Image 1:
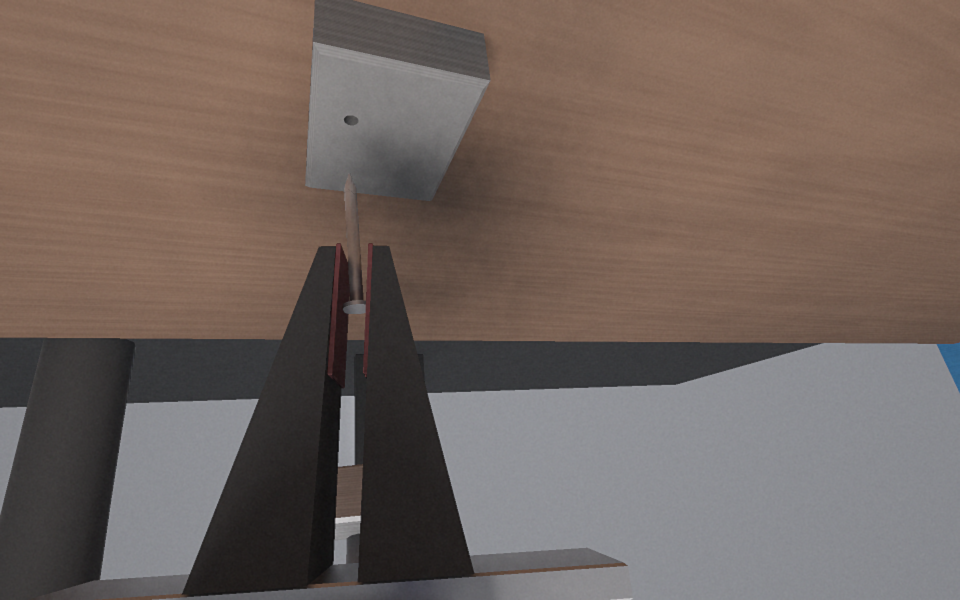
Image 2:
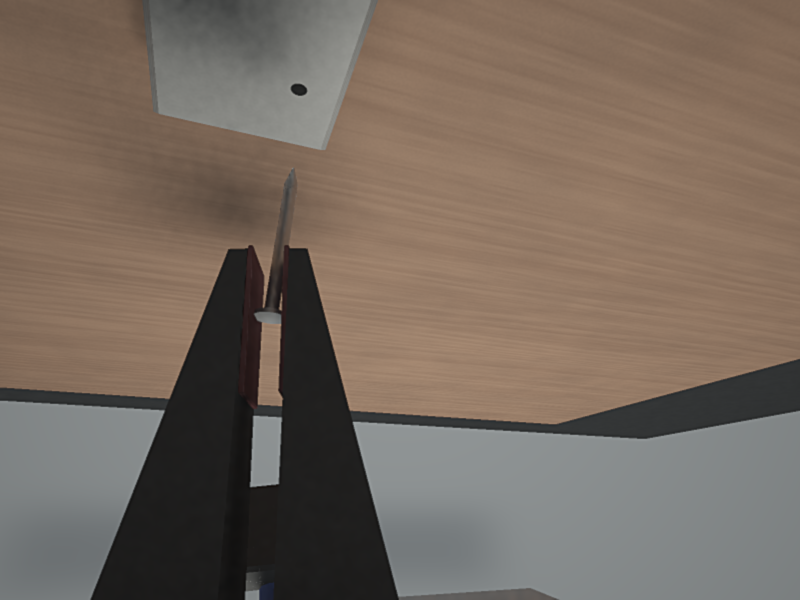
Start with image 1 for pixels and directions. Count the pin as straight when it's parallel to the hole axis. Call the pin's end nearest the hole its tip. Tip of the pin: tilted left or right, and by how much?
Left by 3°

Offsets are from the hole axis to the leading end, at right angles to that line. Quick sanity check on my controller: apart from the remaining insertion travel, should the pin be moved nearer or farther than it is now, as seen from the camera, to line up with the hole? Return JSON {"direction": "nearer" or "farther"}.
{"direction": "farther"}
